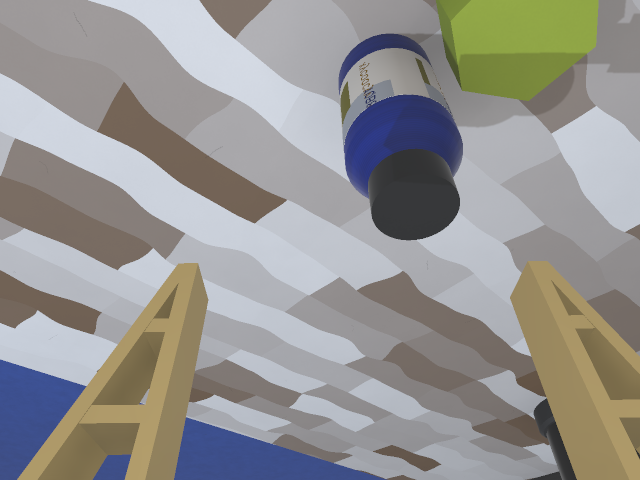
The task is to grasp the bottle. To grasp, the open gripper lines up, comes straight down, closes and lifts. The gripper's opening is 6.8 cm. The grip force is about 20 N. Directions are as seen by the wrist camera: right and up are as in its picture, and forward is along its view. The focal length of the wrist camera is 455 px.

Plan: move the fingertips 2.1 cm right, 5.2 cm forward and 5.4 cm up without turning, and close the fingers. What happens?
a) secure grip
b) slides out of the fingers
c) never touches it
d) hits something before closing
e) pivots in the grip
b

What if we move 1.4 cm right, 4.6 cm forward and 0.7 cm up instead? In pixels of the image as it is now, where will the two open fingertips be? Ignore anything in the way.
(285, 245) and (500, 243)
